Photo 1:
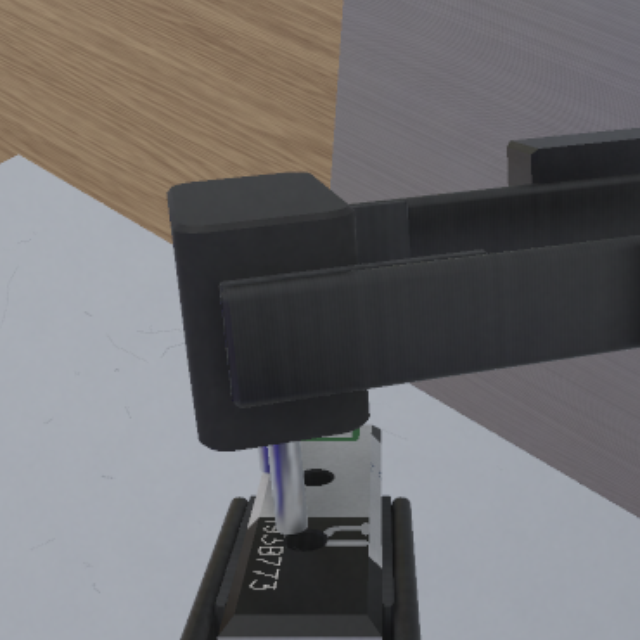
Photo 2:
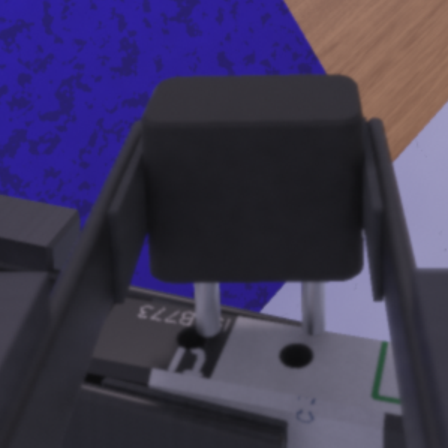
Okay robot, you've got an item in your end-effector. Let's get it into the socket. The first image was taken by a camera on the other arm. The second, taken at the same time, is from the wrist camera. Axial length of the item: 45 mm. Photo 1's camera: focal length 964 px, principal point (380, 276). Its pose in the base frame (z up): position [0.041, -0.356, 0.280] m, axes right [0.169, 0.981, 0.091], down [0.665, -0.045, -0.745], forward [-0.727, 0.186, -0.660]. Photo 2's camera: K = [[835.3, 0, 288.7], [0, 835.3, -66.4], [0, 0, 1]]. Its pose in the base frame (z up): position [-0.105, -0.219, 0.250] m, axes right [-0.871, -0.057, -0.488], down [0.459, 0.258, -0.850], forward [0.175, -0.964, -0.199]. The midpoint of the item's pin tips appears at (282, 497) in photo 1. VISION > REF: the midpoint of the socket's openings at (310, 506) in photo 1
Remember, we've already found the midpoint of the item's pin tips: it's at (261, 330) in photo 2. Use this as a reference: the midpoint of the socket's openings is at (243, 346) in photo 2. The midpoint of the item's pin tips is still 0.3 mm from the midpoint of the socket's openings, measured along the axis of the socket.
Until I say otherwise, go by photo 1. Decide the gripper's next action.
Tilt the item's tail end 4° right, pivoting on its leading end. Twist it 14° clockwise, as seen from its tail end. Move the item 4 mm right and 2 mm closer to the camera. Then guide it straight in.

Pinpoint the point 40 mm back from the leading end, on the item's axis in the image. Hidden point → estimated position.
(255, 228)

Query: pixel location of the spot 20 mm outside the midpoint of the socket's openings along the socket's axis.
(308, 373)

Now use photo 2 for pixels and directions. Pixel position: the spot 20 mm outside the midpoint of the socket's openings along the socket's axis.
(240, 247)

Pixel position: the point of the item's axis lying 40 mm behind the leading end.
(254, 121)

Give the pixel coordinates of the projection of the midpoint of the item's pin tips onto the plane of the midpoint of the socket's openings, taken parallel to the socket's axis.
(261, 331)

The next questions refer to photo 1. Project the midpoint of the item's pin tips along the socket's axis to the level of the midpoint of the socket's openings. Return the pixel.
(282, 500)
